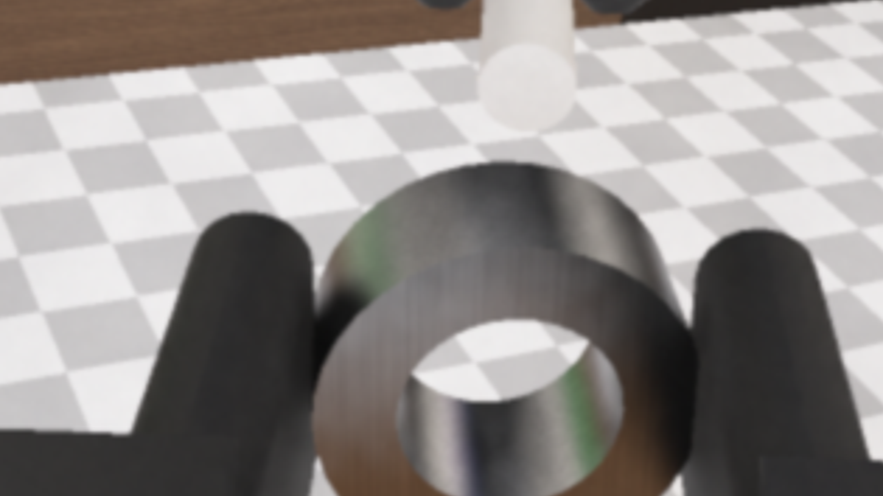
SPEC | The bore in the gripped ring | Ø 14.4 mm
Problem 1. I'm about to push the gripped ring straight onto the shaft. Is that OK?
Not yet. Swing the gripped ring's rear end 7.1° left, pivoting on its leading end. Shift the gripped ring 2 mm right and 3 mm closer to the camera. Then slide it straight on.
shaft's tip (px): (527, 88)
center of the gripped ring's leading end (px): (493, 316)
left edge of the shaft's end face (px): (477, 87)
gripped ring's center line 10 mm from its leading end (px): (509, 408)
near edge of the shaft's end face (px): (528, 44)
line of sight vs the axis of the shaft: 27.1°
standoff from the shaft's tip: 29 mm
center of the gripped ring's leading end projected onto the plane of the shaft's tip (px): (500, 115)
